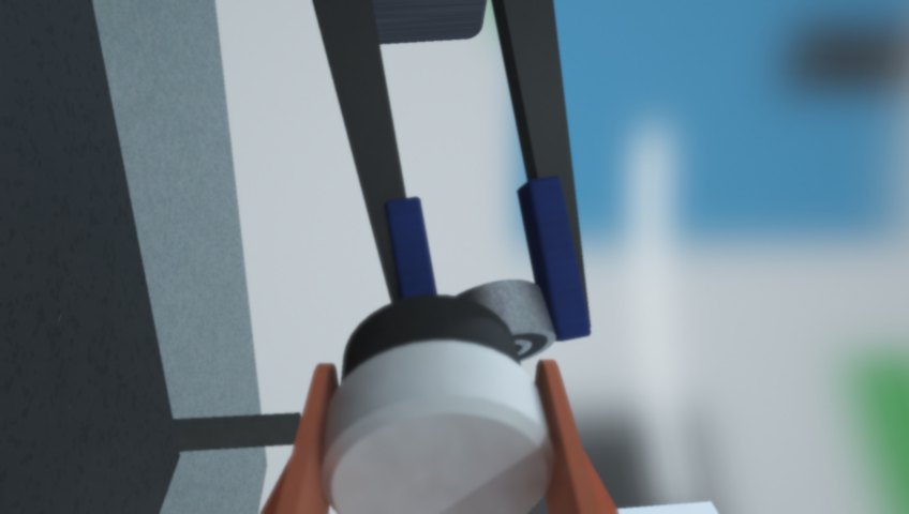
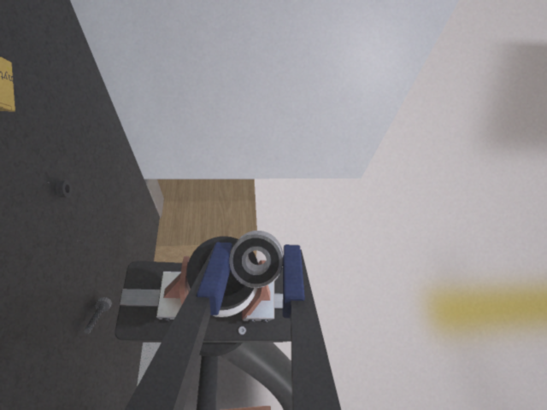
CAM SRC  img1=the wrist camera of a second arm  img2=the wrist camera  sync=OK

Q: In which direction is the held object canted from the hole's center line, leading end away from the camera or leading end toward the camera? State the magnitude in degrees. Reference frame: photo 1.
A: away, 29 deg

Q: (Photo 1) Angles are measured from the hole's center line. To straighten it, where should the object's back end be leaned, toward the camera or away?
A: It should be leaned away from the camera.

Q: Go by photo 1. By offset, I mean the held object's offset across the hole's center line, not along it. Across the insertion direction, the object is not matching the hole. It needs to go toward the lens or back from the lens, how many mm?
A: Toward the lens, 6.5 mm.

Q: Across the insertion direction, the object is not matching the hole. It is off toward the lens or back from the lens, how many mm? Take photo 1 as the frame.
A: Back from the lens, 6.5 mm.

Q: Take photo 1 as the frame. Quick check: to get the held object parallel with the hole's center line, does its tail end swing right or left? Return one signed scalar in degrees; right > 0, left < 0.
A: 5

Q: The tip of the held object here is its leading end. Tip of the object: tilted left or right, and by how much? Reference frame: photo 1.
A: Right by 5°

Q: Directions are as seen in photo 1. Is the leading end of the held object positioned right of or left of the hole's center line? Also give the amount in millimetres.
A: right, 12.8 mm

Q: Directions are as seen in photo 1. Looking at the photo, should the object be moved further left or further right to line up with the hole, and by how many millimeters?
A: Further left, 12.8 mm
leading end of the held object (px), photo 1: x=502, y=352
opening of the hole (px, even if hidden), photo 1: x=430, y=362
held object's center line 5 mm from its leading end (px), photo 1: x=495, y=327
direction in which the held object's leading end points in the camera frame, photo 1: [0.23, 0.86, -0.46]
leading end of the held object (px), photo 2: x=257, y=255
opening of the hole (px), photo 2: x=223, y=269
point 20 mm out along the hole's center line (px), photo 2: x=223, y=256
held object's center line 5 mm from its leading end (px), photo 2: x=256, y=258
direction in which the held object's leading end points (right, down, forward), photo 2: [0.02, -0.04, 1.00]
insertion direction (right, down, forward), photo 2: [-0.15, 0.42, 0.90]
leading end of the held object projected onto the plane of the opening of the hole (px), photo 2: x=256, y=259
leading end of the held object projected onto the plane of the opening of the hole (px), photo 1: x=508, y=378
